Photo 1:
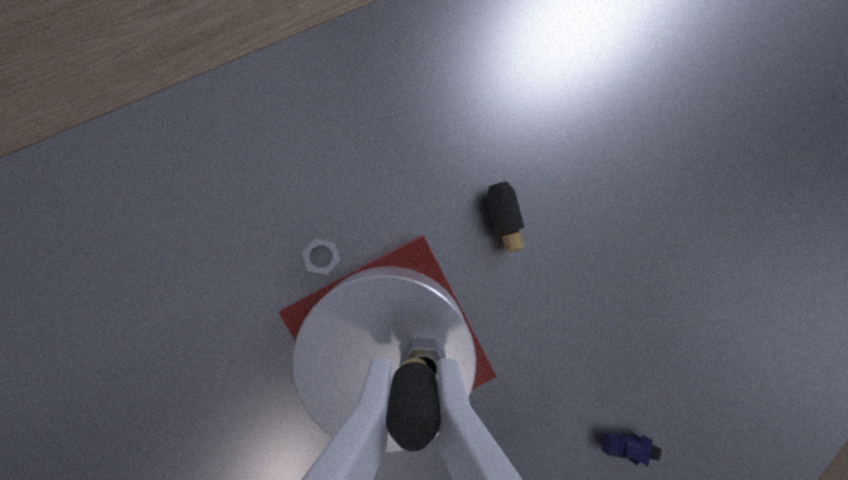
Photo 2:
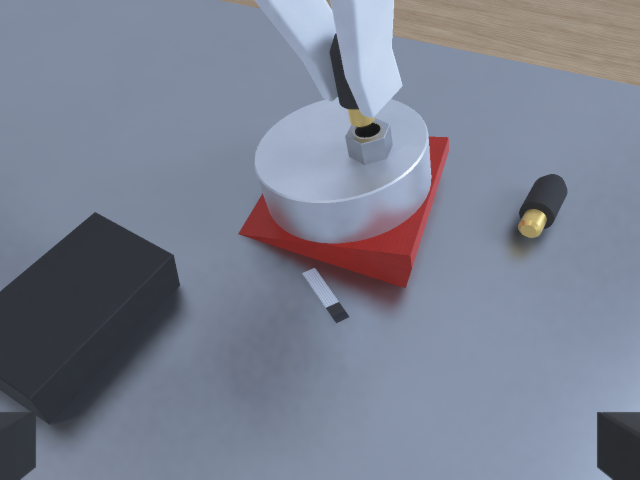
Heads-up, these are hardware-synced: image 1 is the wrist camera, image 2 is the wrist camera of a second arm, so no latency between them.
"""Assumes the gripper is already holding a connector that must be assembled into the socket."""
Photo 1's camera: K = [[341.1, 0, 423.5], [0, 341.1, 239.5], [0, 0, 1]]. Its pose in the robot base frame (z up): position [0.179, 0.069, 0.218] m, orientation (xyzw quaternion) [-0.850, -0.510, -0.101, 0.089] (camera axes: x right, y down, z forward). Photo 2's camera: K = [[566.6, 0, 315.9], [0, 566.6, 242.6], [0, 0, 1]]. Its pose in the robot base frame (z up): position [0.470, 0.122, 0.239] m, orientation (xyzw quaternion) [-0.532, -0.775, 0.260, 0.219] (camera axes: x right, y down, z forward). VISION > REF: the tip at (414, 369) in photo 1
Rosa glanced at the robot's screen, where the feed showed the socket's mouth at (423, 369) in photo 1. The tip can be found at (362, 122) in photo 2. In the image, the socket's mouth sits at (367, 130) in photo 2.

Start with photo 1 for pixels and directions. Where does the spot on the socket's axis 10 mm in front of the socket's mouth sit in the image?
(424, 379)
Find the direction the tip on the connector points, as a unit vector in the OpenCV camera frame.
[-0.02, -0.08, 1.00]
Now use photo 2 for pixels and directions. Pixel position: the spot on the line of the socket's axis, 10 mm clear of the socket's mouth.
(364, 113)
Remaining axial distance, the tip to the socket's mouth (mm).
2 mm
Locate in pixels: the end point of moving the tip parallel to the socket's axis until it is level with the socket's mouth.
(363, 126)
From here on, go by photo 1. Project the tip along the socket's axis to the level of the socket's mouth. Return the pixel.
(414, 366)
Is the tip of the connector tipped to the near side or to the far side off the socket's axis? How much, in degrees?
0 degrees
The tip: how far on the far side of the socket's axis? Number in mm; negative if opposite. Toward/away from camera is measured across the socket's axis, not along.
-1
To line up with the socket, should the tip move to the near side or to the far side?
Far side
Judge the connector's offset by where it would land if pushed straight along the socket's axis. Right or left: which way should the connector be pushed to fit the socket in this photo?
It should be pushed to the right.
